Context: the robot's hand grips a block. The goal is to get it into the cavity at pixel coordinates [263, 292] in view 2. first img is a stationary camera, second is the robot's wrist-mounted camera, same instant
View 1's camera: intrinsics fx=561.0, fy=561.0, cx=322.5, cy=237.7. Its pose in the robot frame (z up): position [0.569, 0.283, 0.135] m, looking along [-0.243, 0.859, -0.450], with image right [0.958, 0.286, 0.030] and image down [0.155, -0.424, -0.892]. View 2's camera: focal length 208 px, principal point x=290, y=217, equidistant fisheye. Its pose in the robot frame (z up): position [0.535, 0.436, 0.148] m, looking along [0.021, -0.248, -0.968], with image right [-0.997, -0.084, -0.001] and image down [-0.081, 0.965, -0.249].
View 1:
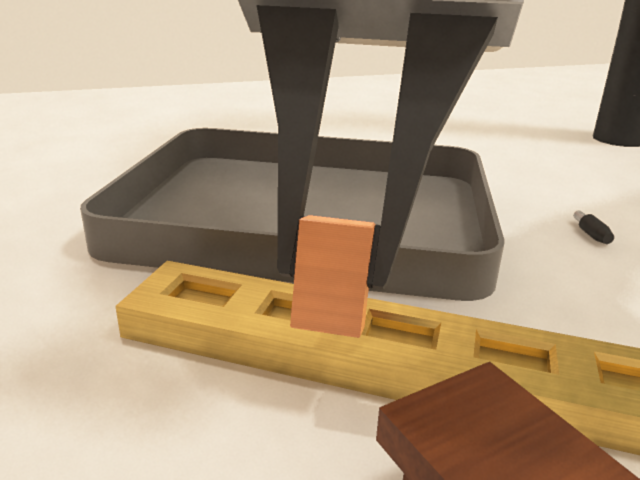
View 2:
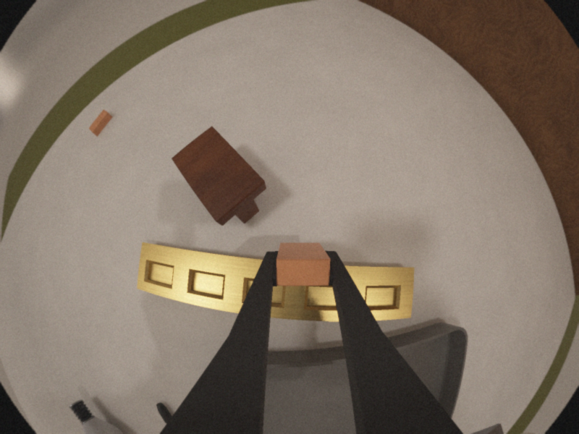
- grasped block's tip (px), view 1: x=327, y=328
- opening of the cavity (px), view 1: x=400, y=328
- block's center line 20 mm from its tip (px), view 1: x=334, y=266
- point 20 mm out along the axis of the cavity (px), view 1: x=406, y=280
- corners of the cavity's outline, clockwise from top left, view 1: x=372, y=312, x=435, y=324, x=431, y=345, x=365, y=332
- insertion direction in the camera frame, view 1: [-0.03, 0.89, 0.45]
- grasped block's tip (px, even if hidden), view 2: x=299, y=252
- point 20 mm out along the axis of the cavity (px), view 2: x=258, y=296
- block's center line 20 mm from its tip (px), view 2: x=301, y=262
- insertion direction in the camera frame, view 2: [0.00, 0.25, 0.97]
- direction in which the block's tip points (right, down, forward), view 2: [0.00, -0.08, 1.00]
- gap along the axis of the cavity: 13.7 mm
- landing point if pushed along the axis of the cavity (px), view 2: x=298, y=254
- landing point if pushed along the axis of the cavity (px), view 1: x=326, y=361
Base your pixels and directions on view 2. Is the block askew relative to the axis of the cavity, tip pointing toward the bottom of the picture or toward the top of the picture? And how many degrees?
up, 19 degrees
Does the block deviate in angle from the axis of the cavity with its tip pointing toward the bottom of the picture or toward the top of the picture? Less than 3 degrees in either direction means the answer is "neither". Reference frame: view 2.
up
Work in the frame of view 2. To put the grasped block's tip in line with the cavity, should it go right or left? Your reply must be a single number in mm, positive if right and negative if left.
-22.4
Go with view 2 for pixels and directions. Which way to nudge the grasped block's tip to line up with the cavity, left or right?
left
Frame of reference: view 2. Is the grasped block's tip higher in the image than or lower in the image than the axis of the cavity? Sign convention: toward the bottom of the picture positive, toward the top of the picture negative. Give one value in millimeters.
-25.1
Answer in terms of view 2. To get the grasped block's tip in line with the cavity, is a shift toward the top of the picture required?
no
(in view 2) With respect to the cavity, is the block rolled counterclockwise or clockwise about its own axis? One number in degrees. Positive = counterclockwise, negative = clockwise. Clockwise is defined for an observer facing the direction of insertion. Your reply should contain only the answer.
+5
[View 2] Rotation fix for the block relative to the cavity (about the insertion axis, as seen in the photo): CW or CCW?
CW
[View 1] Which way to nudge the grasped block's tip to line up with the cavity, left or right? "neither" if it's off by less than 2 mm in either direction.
right
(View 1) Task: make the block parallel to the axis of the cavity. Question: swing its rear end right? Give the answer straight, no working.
no
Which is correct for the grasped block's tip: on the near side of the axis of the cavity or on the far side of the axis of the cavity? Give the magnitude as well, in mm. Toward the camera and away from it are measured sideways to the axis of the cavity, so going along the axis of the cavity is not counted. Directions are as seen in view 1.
near side, 23.0 mm
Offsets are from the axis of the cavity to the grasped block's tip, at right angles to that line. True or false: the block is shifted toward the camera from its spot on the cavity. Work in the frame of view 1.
True
